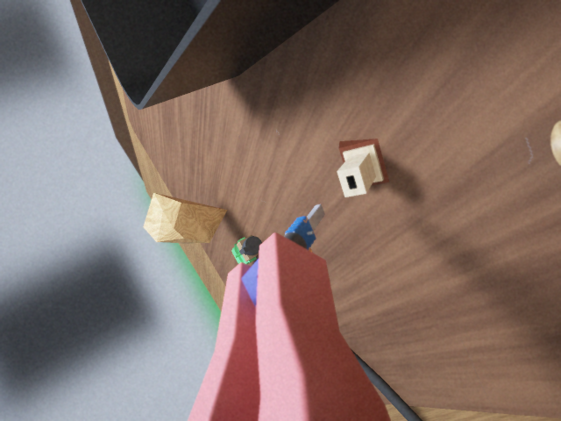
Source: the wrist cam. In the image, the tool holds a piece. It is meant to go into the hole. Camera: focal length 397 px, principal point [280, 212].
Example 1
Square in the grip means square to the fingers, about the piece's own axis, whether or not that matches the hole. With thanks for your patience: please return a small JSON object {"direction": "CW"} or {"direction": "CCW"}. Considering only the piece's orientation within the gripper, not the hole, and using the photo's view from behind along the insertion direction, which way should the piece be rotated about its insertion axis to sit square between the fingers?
{"direction": "CCW"}

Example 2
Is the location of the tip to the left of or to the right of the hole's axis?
left

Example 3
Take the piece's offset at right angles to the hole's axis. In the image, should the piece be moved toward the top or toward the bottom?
Top

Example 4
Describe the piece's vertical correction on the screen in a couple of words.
Move it up

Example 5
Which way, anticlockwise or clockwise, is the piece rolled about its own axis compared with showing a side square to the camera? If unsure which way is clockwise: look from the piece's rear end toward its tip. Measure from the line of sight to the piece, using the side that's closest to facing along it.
clockwise

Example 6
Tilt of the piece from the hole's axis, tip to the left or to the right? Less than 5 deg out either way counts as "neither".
neither

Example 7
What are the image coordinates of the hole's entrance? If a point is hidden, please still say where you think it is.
[351, 182]

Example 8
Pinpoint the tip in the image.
[320, 209]

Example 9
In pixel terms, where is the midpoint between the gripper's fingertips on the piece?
[276, 267]

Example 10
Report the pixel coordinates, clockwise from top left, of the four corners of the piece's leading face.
[315, 205], [321, 203], [325, 214], [319, 215]

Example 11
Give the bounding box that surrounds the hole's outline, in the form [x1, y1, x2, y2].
[345, 174, 357, 189]

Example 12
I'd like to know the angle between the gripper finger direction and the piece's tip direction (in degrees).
27

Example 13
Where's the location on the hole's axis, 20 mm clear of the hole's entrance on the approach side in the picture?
[334, 206]

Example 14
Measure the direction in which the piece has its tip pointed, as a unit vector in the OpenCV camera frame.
[0.39, -0.42, 0.82]

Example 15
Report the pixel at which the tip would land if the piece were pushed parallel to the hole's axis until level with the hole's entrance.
[321, 208]

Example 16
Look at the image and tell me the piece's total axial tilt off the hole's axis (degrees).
1
